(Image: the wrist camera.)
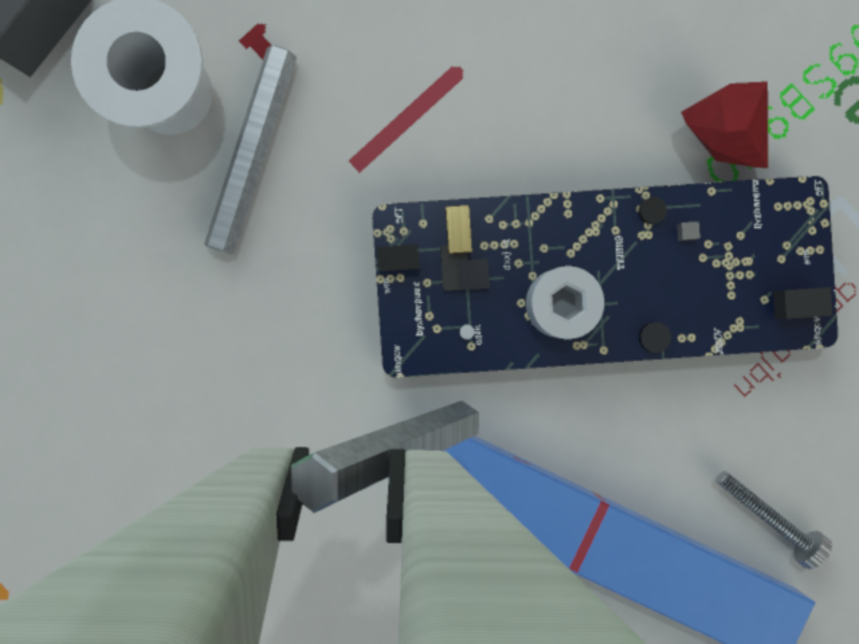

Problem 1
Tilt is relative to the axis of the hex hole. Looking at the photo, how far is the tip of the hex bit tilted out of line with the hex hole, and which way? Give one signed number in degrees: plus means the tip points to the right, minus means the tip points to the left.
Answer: 24°
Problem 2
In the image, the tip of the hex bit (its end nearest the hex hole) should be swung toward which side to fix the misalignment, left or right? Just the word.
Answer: left
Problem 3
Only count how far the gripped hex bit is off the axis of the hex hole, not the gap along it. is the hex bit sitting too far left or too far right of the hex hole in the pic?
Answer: too far left
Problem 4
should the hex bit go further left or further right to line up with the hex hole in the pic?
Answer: further right
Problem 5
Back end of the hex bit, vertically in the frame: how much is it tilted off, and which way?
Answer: 2°, down
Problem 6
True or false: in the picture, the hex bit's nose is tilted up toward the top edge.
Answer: True
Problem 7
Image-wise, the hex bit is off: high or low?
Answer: Low
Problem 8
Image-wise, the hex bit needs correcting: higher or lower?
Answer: Higher
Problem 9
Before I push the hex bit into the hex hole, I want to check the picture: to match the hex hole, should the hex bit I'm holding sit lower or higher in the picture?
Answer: higher
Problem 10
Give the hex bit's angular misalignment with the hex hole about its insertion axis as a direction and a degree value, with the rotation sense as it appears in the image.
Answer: clockwise 5 deg
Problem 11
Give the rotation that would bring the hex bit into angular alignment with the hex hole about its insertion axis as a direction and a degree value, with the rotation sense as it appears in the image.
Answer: anticlockwise 5 deg
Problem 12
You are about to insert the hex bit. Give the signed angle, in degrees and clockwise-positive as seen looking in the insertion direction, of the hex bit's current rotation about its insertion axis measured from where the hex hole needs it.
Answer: +5°
